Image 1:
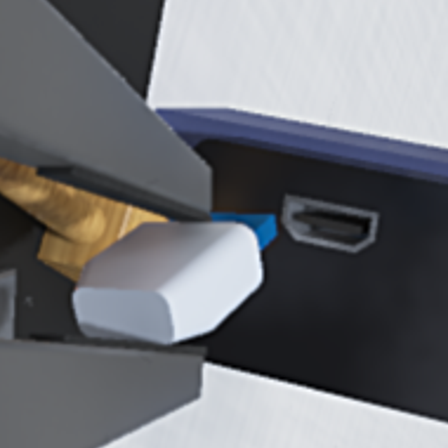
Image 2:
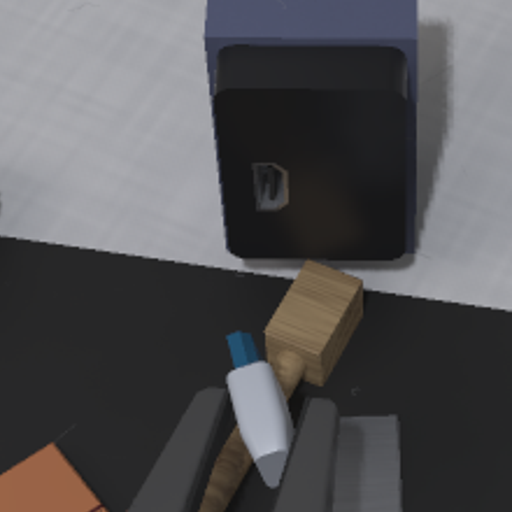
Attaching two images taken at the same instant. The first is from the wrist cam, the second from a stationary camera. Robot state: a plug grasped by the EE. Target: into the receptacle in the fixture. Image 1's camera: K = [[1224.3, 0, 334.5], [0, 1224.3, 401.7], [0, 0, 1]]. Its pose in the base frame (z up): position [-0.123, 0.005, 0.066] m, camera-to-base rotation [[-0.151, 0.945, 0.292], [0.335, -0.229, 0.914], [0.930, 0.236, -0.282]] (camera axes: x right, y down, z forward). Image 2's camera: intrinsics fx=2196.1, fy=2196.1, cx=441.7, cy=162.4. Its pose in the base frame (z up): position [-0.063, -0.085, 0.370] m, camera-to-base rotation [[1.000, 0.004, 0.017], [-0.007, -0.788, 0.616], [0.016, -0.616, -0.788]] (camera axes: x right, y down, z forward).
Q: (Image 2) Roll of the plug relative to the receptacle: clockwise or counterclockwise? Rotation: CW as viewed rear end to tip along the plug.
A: Counterclockwise
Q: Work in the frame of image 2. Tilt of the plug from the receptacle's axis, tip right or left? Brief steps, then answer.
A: Tip at (245,348)
20 mm back along its center line: (268,432)
If it were straight, that would be at (239,435)
The difference has a component of 27.8 px right
At about 5.17 px/mm, that's 27.8 / 5.17 = 5.4 mm
Its rear end leans asin(5.4 / 20) = 16° that way, so its tip points left
Final answer: Left
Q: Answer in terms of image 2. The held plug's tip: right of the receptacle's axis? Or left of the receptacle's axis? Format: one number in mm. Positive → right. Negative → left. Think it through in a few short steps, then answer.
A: Tip at (245,348), receptacle at (271,186)
Gap along the axis ≈ 40.8 mm
Pushed straight in, it lands at (255,186)
Its miss has a component of 15.4 px left
Scale that way ≈ 4.75 px/mm
Offset = 15.4 / 4.75 = 3.2 mm
Final answer: -3.2
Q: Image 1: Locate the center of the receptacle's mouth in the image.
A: (328,225)
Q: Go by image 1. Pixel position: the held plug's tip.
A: (229,229)
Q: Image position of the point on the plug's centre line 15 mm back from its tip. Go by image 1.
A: (177,271)
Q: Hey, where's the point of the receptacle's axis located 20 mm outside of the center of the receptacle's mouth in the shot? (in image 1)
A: (283,237)
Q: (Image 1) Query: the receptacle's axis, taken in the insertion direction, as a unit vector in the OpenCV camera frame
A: [0.33, -0.22, 0.92]
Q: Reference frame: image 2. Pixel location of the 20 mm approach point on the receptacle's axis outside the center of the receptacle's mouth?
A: (266,264)
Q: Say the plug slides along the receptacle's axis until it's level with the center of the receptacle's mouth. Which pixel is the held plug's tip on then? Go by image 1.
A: (332,205)
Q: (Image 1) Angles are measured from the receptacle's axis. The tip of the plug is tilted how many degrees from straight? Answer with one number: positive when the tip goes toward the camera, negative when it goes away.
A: +7°
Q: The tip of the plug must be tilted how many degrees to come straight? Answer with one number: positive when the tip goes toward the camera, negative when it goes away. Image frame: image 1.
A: -7°
